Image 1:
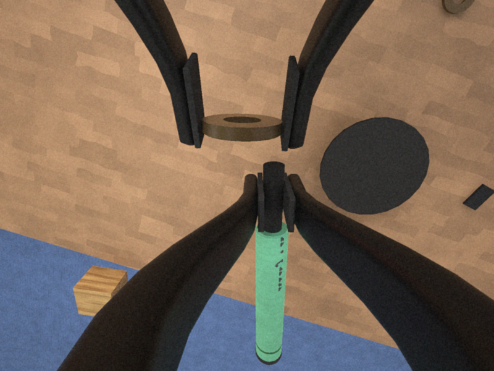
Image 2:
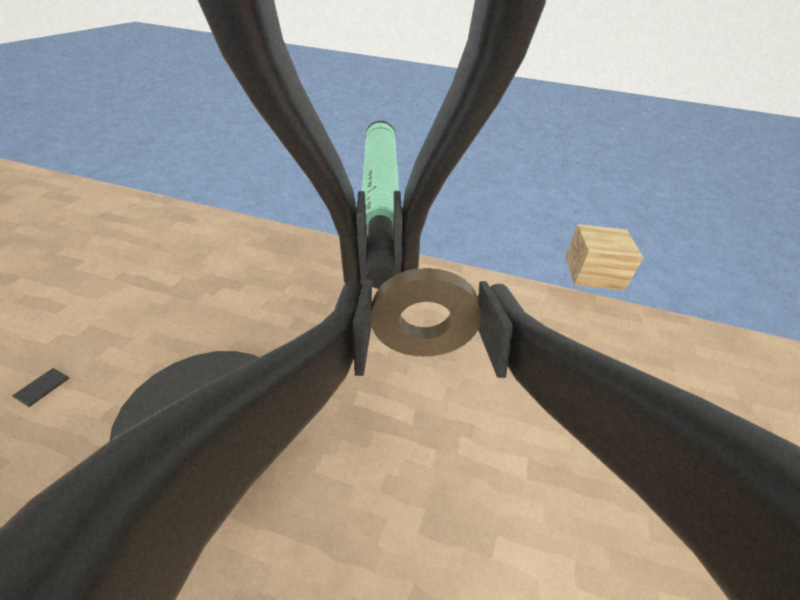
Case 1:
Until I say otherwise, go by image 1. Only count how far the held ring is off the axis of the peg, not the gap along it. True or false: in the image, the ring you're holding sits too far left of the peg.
True
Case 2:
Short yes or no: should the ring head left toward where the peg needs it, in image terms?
No
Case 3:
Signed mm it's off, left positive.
11.0 mm
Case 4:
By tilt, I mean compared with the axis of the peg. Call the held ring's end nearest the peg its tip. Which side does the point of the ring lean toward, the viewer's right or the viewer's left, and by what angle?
The viewer's left, 2°
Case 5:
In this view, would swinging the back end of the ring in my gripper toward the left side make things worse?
No
